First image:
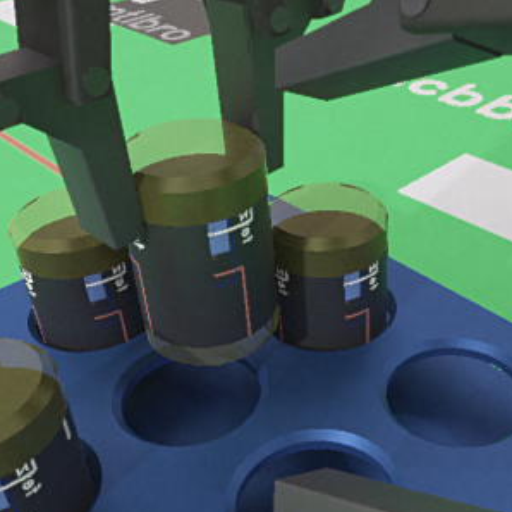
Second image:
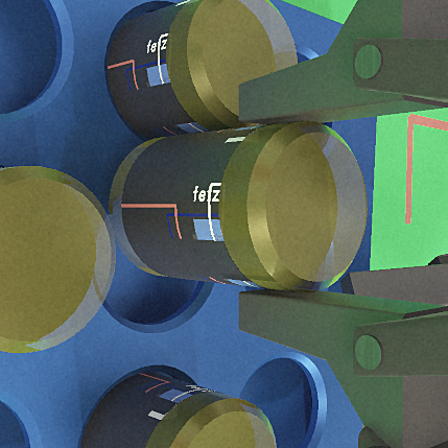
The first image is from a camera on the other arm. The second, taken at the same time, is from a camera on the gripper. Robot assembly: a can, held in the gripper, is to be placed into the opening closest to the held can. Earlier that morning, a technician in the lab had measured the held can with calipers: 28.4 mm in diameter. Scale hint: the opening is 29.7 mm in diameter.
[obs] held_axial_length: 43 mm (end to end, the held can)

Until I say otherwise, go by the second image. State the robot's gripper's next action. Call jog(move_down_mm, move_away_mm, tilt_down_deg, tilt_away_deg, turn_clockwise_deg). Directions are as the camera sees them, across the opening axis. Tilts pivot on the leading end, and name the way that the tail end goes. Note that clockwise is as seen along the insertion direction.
jog(10.6, 4.6, 0, -1, 0)
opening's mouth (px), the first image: (190, 388)
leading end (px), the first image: (214, 327)
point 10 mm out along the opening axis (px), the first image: (184, 352)
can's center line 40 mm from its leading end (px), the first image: (190, 162)
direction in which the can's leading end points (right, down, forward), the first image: [0.01, 0.81, 0.58]
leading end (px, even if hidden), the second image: (164, 206)
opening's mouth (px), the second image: (160, 256)
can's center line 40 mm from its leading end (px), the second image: (305, 206)
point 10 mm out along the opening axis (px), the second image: (187, 259)
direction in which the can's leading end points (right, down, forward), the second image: [-0.72, 0.01, 0.70]
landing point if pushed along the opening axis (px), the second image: (144, 206)
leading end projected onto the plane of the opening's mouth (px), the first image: (218, 354)
